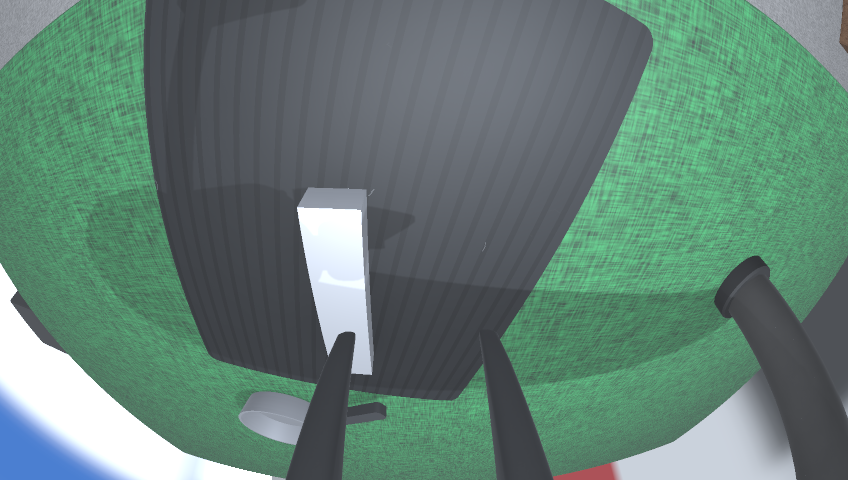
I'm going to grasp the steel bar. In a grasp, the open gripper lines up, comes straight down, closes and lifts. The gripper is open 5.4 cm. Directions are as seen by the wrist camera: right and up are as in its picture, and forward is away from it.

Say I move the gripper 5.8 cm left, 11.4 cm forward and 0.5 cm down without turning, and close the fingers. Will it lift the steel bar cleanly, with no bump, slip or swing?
Yes.

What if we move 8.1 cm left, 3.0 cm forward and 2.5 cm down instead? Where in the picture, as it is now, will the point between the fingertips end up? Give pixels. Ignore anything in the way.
[276, 354]

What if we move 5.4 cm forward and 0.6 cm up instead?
[418, 298]

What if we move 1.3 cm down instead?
[417, 363]

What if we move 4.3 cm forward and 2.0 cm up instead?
[418, 277]

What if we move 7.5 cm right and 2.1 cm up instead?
[581, 283]

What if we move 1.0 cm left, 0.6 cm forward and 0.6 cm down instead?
[394, 343]

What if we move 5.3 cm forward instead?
[418, 309]
